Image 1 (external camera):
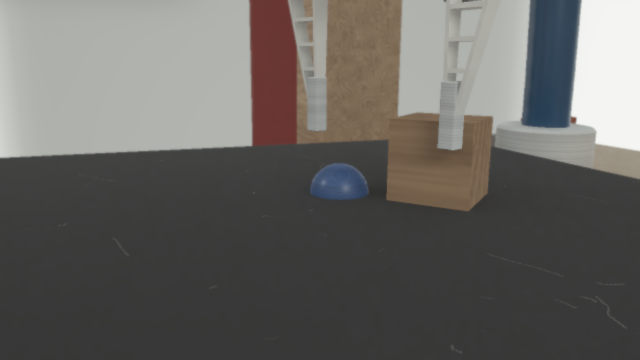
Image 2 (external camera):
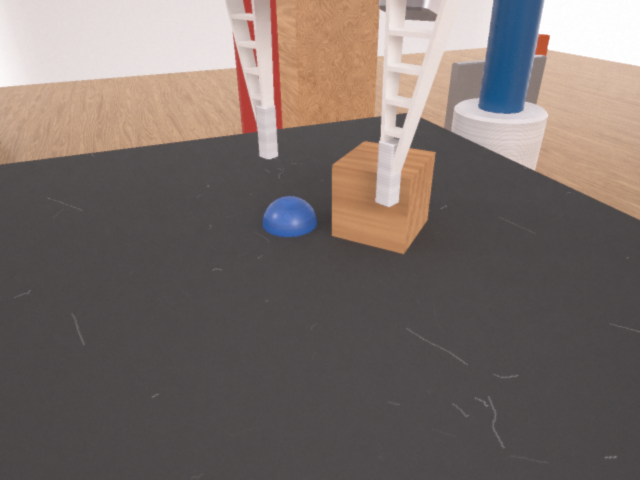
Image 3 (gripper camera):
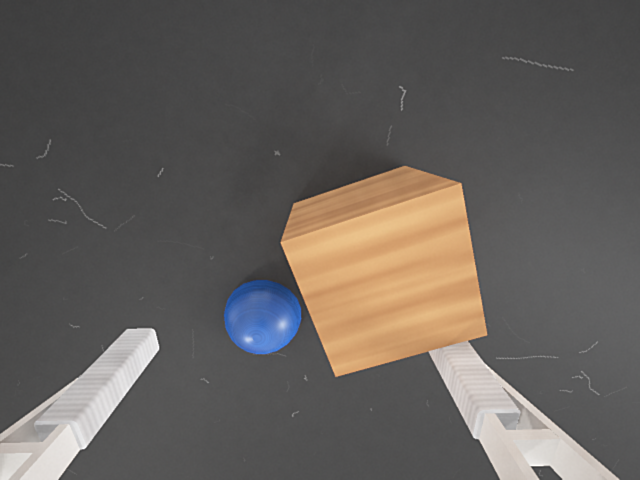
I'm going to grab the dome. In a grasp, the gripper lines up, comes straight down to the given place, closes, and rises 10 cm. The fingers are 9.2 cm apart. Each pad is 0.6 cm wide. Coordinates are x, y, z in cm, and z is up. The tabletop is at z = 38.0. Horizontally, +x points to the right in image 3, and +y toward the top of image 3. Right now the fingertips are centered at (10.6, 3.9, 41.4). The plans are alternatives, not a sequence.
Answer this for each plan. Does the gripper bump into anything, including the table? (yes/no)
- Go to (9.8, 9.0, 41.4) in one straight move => yes
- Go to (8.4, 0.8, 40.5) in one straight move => no
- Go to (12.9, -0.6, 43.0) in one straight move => no
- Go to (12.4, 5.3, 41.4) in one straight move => yes
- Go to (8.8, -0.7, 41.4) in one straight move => no
